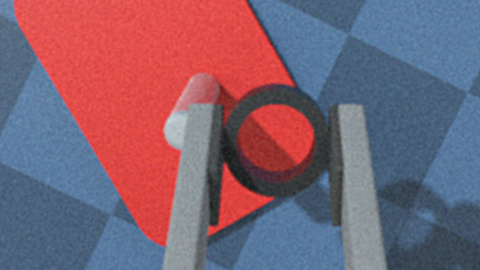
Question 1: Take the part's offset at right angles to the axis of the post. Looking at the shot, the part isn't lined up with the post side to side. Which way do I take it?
Left
